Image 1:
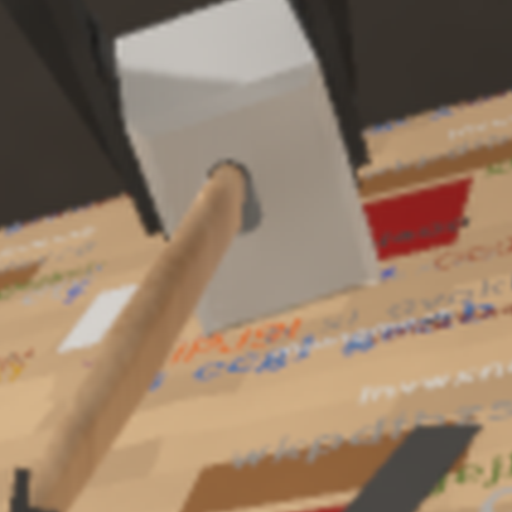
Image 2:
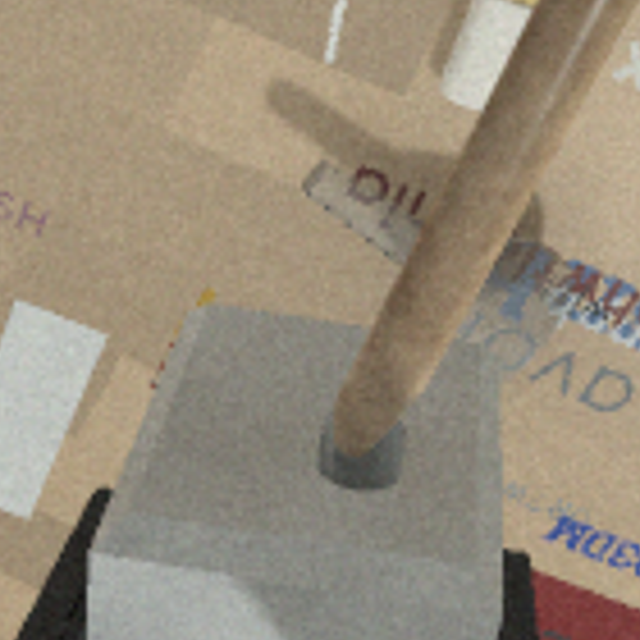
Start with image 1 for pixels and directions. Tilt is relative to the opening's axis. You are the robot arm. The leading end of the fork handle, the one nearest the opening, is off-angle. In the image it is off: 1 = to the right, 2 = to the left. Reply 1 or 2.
1
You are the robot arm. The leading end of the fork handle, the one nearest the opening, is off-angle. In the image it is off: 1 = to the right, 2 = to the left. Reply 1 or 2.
1
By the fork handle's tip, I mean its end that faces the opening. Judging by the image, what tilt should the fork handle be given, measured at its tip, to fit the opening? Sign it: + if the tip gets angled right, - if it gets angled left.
-15.7°
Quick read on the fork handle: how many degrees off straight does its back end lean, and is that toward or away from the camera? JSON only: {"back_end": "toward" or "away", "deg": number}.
{"back_end": "toward", "deg": 8.5}
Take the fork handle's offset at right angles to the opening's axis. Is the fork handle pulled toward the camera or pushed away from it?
pulled
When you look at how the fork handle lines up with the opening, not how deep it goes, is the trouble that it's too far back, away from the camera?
No
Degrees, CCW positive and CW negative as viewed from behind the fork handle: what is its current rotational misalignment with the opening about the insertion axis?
-19.9°
